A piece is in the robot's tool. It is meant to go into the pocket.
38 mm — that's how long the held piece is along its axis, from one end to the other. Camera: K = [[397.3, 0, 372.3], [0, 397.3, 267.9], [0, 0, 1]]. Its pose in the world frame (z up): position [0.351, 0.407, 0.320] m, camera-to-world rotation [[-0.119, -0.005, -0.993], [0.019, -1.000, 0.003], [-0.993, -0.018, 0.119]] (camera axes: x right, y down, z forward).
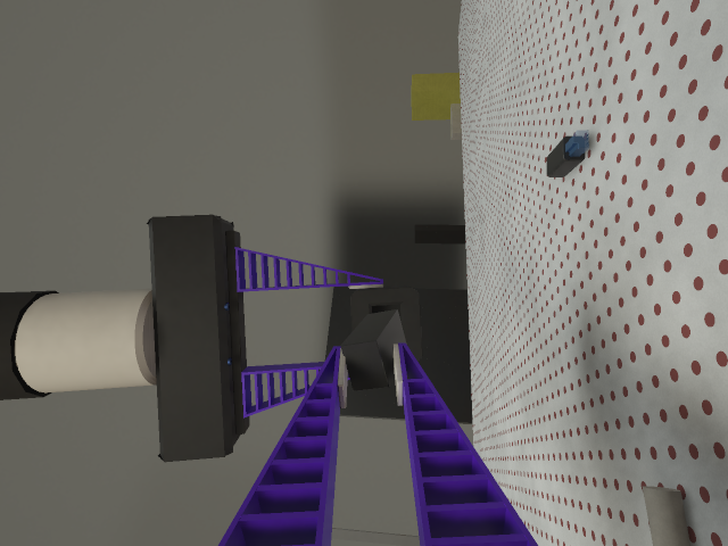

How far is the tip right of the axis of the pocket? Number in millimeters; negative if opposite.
-1.4
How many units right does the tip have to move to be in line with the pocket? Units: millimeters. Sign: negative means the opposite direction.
1.4
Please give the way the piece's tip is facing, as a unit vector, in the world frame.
[-0.96, 0.22, -0.15]
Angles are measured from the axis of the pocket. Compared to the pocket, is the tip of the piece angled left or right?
Right.
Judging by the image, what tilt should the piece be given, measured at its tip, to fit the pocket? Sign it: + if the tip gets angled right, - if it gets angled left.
-16°
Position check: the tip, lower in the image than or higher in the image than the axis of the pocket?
higher
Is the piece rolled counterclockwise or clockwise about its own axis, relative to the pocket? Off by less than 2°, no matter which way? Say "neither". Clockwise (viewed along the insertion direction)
counterclockwise
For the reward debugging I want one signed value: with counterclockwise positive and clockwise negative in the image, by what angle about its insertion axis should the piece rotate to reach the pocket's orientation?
-10°
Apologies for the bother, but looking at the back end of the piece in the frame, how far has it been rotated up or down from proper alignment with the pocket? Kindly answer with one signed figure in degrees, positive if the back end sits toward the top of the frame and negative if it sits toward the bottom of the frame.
-13°
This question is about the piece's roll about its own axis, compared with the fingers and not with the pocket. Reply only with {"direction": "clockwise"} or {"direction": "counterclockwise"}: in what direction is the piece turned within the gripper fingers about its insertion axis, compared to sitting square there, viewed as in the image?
{"direction": "counterclockwise"}
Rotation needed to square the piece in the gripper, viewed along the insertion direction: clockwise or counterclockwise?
Clockwise
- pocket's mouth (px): (386, 323)
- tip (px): (387, 330)
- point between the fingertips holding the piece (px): (370, 355)
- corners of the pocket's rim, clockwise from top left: (371, 306), (400, 304), (402, 340), (373, 342)
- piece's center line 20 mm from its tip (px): (376, 348)
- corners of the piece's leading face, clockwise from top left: (367, 314), (397, 308), (407, 347), (377, 352)
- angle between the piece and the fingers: 21°
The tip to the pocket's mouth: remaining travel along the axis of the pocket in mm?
Can't tell exactly when looking along the axis: roughly 42 to 67 mm. A side view would help.
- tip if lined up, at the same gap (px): (390, 338)
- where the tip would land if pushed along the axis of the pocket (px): (384, 317)
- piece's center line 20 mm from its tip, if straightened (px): (389, 338)
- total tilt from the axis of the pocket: 20°
